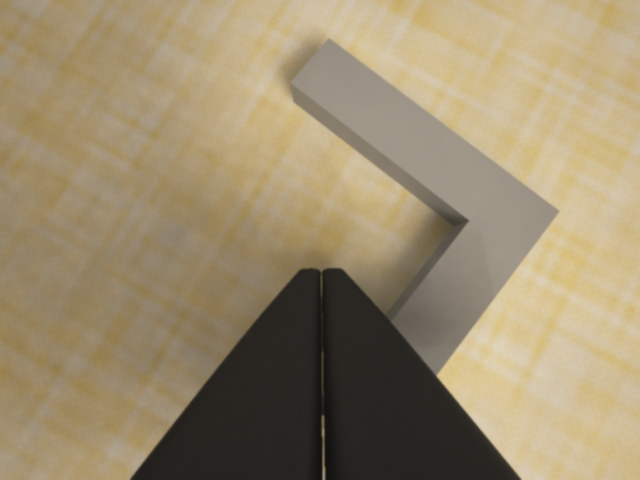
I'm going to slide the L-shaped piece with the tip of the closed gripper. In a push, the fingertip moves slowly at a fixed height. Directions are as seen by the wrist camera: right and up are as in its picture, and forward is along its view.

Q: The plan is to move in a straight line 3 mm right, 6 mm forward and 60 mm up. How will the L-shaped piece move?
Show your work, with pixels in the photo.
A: The push goes from (321, 279) to (333, 70).
In the photo, it goes mostly up.
The center of mass is at (417, 229).
The push's line passes left of the center of mass.
Pushing up, left of the center of mass, turns it clockwise.
Answer: It slides, and turns clockwise by about 15° (seen from above).

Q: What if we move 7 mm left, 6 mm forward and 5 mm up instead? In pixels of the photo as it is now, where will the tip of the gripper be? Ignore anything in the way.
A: (295, 260)
